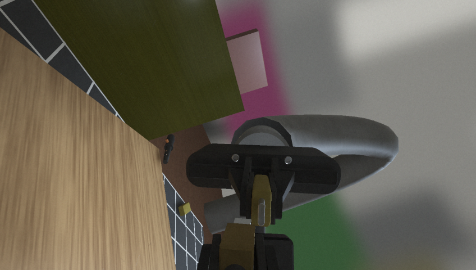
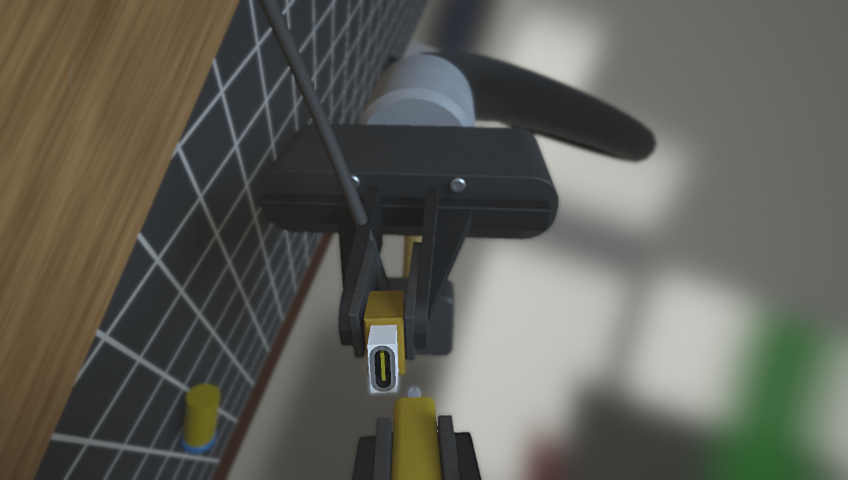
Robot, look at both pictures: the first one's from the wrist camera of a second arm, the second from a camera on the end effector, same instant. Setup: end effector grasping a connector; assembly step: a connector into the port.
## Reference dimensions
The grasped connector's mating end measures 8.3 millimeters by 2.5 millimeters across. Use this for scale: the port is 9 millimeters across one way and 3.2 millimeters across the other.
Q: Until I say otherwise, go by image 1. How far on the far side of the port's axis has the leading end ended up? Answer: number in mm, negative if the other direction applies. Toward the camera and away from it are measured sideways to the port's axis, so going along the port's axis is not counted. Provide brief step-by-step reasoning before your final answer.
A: Leading end at (261, 214), port at (242, 234)
Gap along the axis ≈ 2.7 mm
Pushed straight in, it lands at (261, 217)
Its miss has a component of 19.4 px towards the camera
Scale that way ≈ 2.85 px/mm
Offset = 19.4 / 2.85 = 6.8 mm
So: -6.8
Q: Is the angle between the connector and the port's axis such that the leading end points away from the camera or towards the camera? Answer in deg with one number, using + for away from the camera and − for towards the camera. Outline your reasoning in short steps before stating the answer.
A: Leading end at (261, 214)
30 mm back along its center line: (260, 193)
If it were straight, that would be at (260, 193)
The difference has a component of 0.0 px away from the camera
At about 2.05 px/mm, that's 0.0 / 2.05 = 0.0 mm
Its tail end leans asin(0.0 / 30) = 0° that way
So: 0
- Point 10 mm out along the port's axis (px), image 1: (244, 223)
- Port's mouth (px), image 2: (382, 369)
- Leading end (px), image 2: (414, 403)
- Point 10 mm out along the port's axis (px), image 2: (379, 400)
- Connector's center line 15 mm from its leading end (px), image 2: (416, 461)
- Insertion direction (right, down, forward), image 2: [-0.04, -0.29, 0.96]
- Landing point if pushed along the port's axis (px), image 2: (414, 394)
